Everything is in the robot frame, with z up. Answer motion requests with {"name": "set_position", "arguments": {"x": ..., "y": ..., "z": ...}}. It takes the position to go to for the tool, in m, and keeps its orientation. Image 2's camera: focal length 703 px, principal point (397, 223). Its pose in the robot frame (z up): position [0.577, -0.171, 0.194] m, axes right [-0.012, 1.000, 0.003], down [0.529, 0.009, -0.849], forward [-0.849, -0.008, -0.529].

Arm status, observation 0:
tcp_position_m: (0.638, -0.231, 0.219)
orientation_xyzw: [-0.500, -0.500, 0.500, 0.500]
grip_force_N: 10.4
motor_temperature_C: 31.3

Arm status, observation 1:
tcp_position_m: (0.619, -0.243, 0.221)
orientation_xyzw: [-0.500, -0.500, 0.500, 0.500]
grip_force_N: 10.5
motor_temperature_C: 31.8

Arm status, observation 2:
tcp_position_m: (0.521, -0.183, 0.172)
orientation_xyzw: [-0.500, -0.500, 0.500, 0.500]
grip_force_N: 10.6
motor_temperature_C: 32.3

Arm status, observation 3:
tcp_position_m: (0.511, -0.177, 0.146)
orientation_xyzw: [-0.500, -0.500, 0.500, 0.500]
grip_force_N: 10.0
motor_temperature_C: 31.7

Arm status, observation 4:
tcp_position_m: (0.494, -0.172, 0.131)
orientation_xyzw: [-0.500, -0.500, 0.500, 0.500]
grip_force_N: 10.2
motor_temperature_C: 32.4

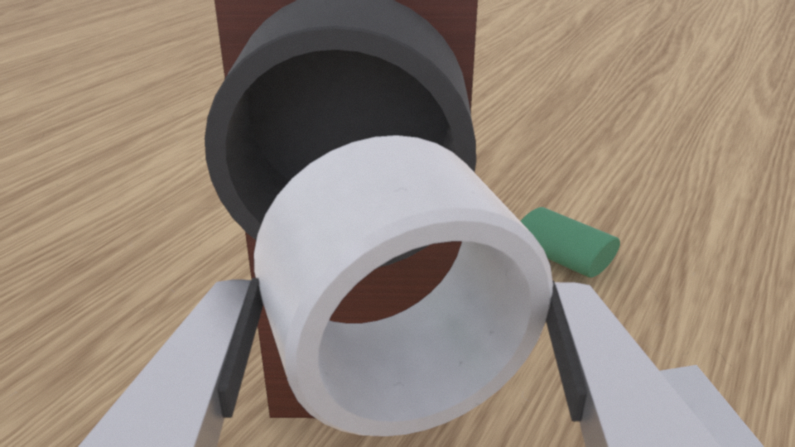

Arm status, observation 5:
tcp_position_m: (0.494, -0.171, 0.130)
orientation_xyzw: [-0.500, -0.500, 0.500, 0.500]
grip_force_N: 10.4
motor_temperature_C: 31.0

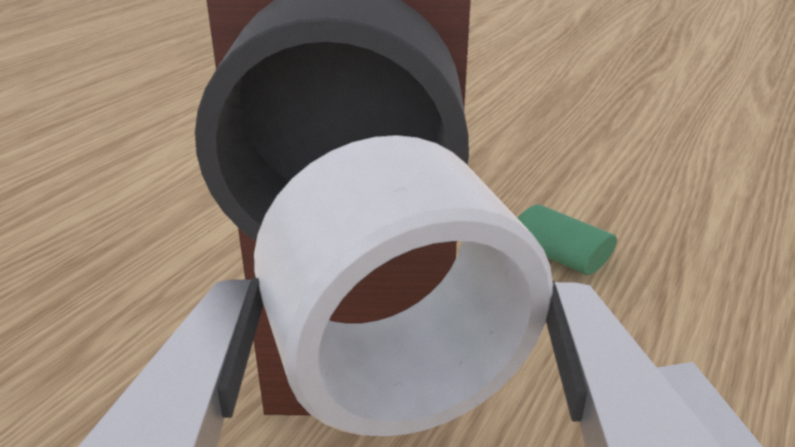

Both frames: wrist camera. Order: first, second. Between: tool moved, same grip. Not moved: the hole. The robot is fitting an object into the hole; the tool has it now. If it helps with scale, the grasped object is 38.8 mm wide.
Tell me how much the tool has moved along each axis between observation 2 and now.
(-0.027, 0.012, -0.042)
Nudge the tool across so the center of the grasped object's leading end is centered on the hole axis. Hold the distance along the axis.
{"name": "set_position", "arguments": {"x": 0.494, "y": -0.180, "z": 0.132}}
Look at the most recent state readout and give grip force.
10.4 N
